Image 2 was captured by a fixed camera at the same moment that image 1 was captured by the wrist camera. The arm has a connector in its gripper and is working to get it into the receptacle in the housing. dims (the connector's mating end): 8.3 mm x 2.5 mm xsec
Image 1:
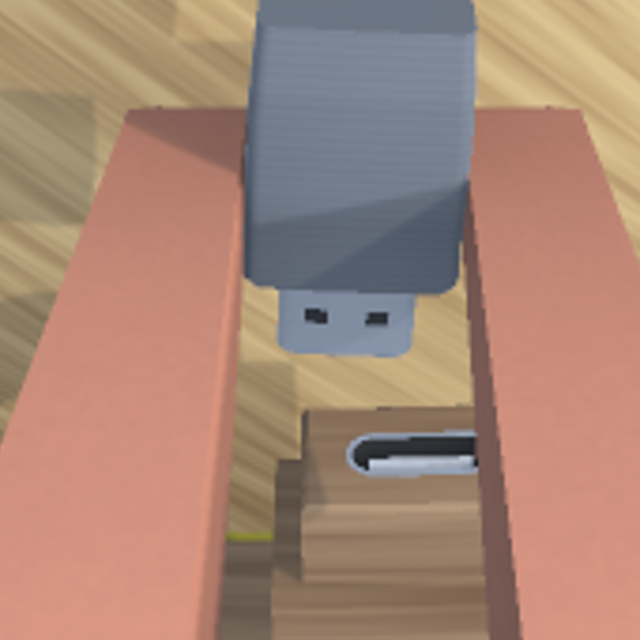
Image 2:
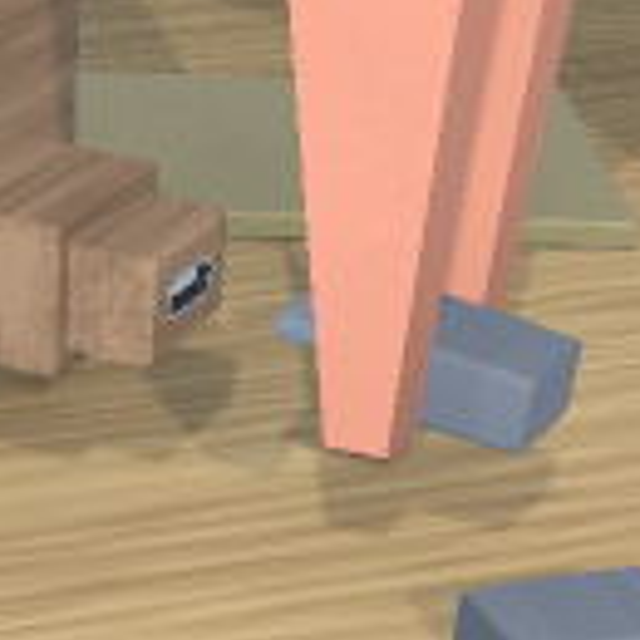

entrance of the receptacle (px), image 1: [421, 453]
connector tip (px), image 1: [344, 345]
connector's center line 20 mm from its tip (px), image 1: [361, 73]
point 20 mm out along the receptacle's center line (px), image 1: [429, 223]
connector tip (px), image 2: [294, 312]
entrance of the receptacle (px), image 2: [189, 287]
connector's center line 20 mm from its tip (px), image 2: [501, 381]
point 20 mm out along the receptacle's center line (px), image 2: [403, 335]
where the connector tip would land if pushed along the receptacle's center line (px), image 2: [211, 293]
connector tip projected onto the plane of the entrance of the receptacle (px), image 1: [344, 430]

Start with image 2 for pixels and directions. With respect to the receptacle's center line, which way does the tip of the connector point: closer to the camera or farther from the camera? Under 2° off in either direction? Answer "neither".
neither

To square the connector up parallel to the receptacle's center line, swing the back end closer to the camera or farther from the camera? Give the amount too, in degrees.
farther, 1°

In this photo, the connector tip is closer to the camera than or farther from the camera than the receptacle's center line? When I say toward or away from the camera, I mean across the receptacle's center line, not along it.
farther

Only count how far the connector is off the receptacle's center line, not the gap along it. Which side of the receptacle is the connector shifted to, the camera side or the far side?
The far side, 5 mm.

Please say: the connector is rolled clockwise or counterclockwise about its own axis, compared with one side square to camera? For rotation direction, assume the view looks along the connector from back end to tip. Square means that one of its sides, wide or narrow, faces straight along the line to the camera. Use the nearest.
counterclockwise

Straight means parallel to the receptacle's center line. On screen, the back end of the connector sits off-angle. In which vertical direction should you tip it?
Up

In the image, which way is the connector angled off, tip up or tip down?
Tip up

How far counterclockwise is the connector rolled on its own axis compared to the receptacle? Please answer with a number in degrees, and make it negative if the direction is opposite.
-1
